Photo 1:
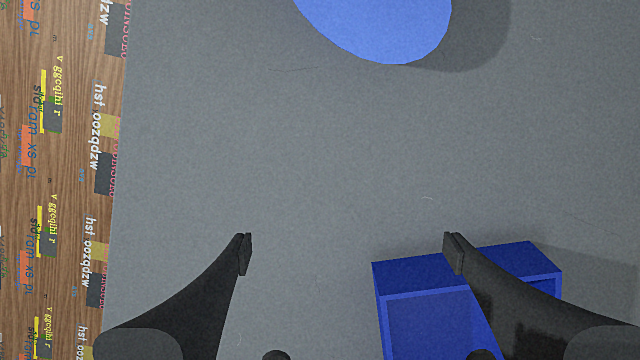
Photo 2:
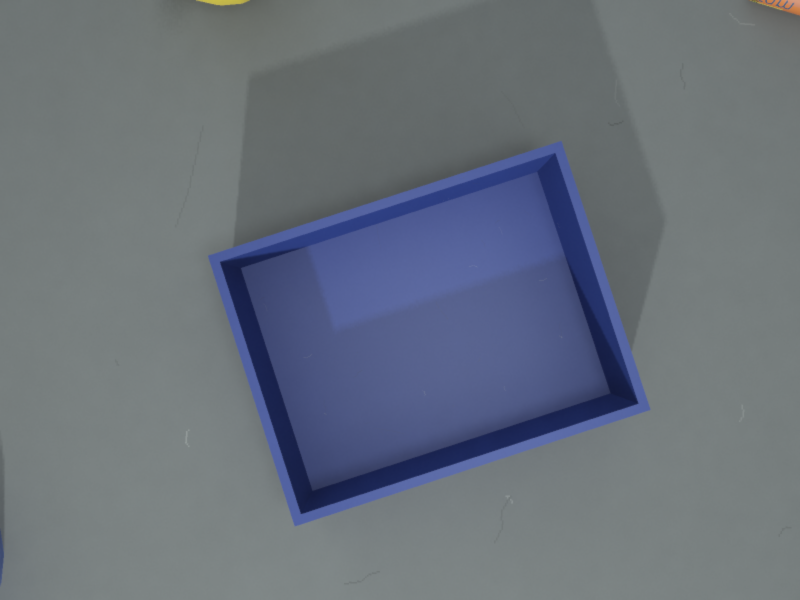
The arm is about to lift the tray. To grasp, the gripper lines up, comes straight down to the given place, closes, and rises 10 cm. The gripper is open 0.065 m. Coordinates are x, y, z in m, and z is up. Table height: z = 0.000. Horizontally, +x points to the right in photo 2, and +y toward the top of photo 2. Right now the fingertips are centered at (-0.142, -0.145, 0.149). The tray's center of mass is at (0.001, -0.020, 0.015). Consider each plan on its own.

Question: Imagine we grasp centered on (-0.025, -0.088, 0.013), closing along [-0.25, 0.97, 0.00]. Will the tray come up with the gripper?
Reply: Yes.

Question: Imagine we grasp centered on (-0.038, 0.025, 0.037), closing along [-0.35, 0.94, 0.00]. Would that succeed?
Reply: Yes.

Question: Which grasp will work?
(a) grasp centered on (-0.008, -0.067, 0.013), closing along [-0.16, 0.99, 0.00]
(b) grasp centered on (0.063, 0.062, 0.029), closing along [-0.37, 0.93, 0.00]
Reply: (a)

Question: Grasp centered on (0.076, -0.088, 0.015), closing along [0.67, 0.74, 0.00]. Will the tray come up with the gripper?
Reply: No.

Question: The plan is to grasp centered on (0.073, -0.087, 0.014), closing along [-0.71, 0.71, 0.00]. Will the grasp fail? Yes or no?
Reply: Yes

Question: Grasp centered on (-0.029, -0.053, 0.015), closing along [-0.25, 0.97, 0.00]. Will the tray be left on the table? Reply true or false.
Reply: true
